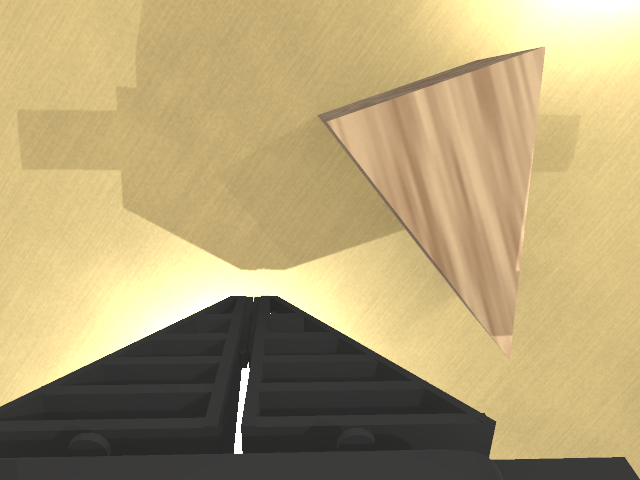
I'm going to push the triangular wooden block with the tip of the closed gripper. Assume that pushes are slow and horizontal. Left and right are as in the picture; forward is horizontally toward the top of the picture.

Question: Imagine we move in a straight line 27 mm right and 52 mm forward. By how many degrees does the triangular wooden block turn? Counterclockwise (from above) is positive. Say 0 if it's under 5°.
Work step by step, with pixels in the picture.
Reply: The push goes from [254, 303] to [379, 65].
In the picture, it goes mostly up.
The center of mass is at [436, 171]. Projected to the push's height, it's at [427, 166].
The push's line passes left of the center of mass.
Pushing up, left of the center of mass, turns it clockwise.
Answer: -28
